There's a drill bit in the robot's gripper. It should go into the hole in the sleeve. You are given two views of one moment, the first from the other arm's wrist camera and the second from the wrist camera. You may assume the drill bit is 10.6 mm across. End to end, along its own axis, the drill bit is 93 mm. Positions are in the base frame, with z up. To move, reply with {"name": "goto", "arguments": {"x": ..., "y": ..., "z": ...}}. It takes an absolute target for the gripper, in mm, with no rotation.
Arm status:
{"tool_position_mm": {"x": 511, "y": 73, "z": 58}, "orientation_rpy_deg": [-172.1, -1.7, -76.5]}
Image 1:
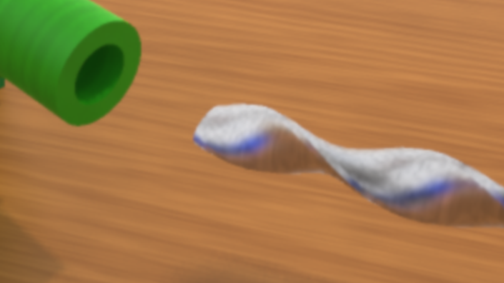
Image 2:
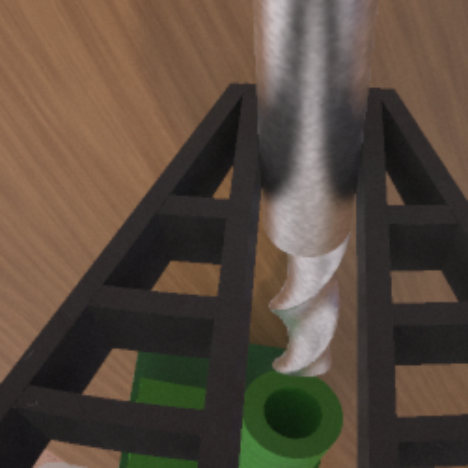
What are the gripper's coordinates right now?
{"x": 511, "y": 73, "z": 58}
